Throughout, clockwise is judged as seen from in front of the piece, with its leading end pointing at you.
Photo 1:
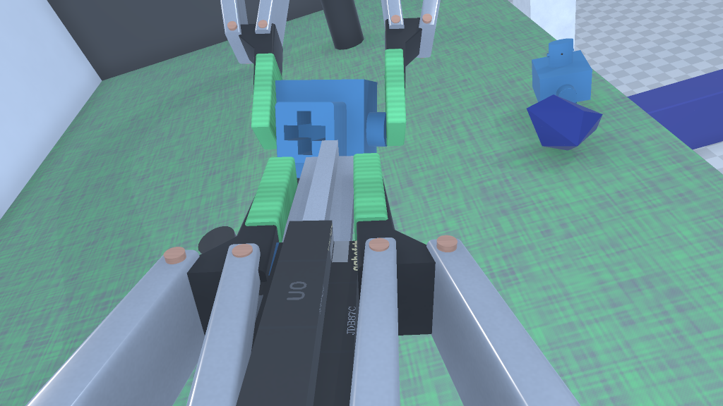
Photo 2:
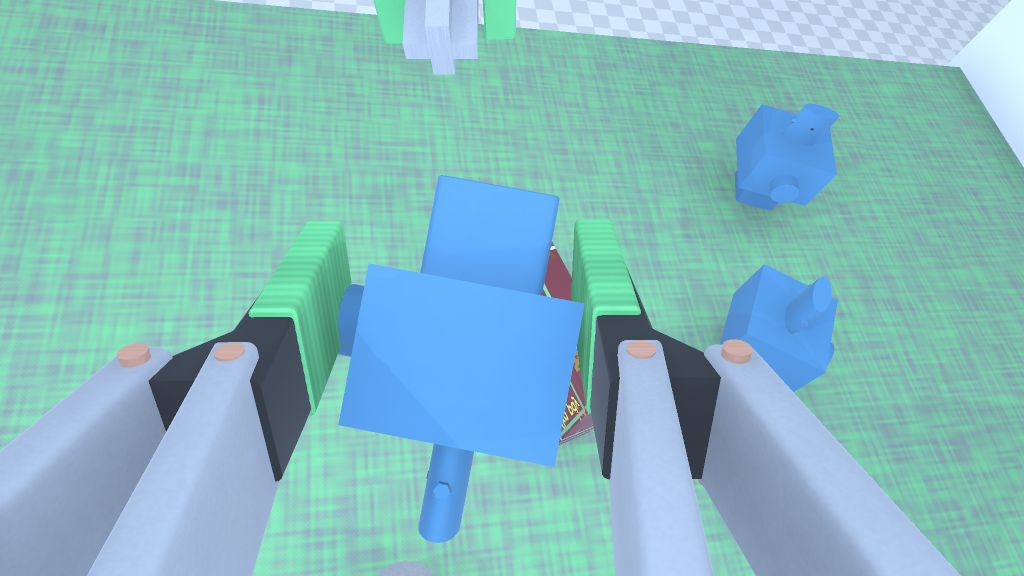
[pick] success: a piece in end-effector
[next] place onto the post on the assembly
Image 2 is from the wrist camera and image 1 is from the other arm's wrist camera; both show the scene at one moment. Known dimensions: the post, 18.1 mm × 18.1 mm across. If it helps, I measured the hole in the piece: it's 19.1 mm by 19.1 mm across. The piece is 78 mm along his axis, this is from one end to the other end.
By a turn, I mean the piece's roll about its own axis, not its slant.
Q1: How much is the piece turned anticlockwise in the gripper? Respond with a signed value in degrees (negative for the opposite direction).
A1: -2
